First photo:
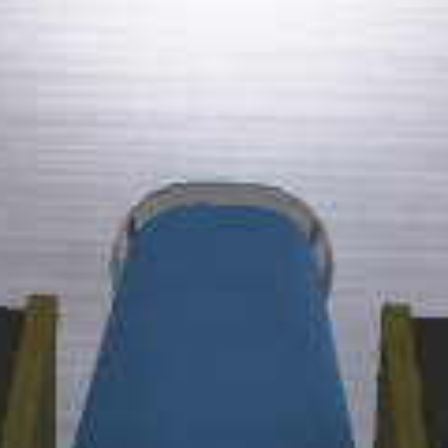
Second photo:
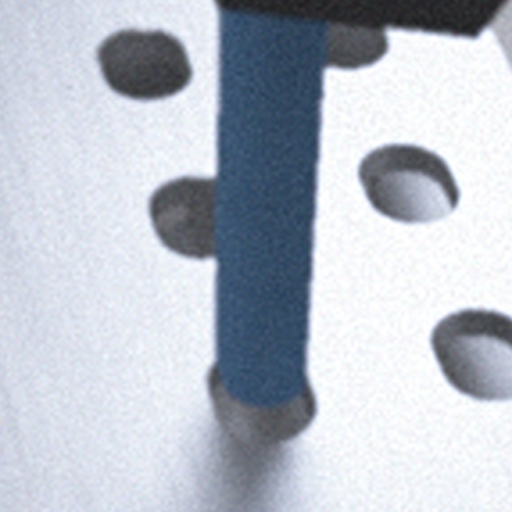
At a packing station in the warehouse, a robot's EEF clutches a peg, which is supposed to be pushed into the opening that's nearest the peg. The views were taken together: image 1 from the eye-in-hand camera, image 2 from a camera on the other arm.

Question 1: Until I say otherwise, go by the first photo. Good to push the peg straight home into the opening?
Yes. It's lined up and straight, so slide it straight in.

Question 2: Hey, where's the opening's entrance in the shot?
(221, 267)

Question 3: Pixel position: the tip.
(221, 273)

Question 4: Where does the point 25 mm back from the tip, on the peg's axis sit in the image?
(216, 402)

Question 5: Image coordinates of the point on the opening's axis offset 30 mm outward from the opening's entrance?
(216, 425)

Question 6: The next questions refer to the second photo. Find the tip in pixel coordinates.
(260, 370)

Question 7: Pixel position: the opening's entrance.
(261, 392)

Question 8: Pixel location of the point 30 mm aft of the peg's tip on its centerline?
(271, 52)

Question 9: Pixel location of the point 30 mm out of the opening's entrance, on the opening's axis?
(273, 82)

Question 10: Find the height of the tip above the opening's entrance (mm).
2.5 mm

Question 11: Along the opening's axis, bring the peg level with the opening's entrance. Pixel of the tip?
(259, 393)

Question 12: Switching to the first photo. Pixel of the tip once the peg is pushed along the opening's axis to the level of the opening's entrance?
(221, 263)

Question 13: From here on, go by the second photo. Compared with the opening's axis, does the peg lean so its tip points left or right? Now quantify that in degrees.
0 deg
